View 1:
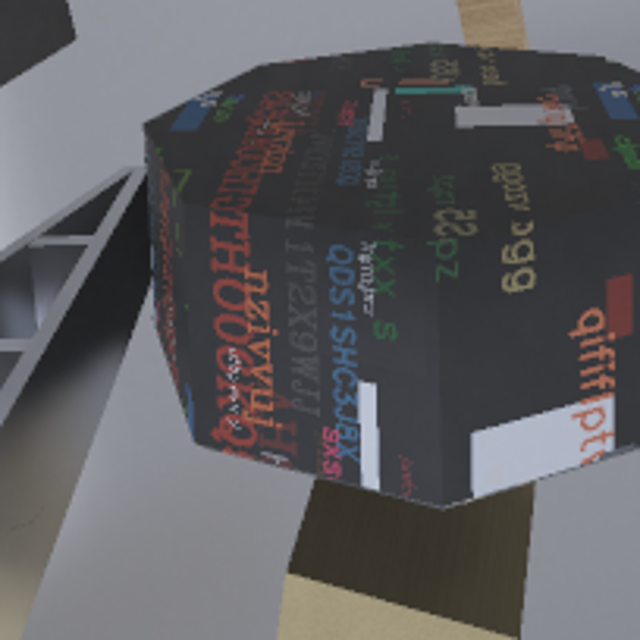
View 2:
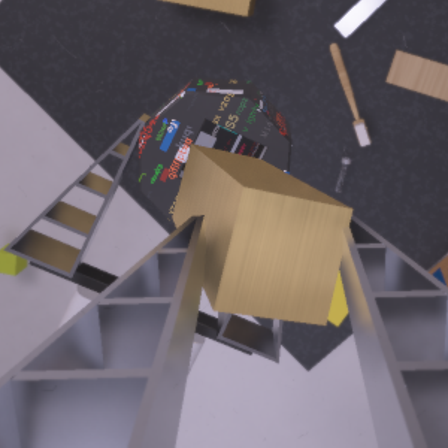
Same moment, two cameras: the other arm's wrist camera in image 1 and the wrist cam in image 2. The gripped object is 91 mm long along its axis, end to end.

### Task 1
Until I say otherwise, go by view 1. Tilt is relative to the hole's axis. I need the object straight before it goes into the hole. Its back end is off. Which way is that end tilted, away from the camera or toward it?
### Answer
Away from the camera.

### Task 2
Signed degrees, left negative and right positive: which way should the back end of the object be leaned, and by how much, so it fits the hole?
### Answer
+9.0°
